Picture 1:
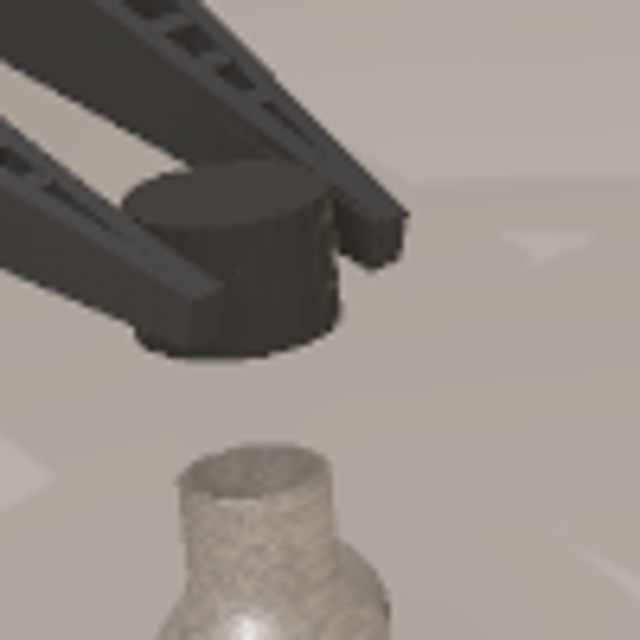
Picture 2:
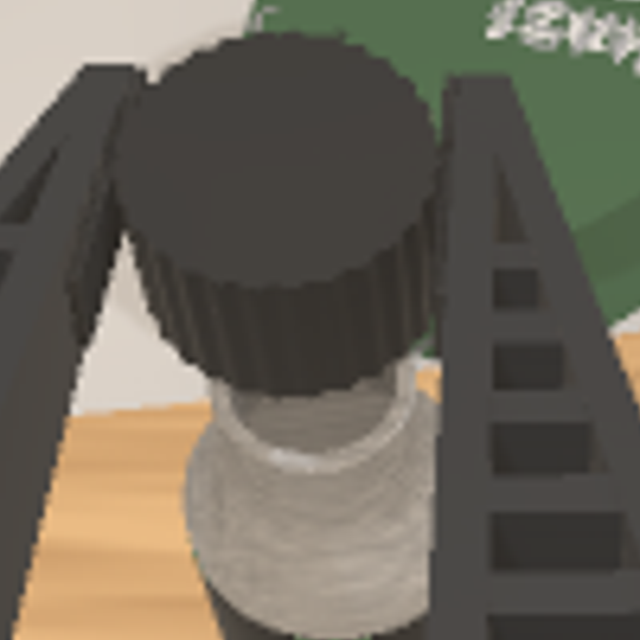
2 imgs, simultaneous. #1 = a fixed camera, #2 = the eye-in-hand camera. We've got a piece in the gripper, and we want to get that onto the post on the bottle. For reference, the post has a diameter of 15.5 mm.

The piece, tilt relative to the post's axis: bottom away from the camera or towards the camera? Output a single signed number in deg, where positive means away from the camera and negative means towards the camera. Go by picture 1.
0

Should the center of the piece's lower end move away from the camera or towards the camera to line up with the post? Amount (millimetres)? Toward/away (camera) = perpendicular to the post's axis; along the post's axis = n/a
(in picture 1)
0.0 mm

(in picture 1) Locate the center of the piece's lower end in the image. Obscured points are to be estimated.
(237, 325)

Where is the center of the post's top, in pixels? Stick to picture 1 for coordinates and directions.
(253, 471)

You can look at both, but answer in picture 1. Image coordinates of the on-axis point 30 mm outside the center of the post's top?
(223, 185)

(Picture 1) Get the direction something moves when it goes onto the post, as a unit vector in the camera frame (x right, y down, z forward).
[0.10, 0.91, 0.40]

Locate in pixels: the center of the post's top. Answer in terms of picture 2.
(312, 380)

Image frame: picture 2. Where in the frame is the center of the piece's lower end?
(294, 270)

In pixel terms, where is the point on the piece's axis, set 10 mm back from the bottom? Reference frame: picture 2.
(280, 186)

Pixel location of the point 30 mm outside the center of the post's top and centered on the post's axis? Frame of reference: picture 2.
(274, 145)

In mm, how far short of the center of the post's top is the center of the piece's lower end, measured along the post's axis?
15.5 mm

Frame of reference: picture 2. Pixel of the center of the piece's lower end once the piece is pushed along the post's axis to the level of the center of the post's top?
(312, 380)

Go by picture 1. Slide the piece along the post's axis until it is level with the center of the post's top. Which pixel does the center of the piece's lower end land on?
(253, 471)
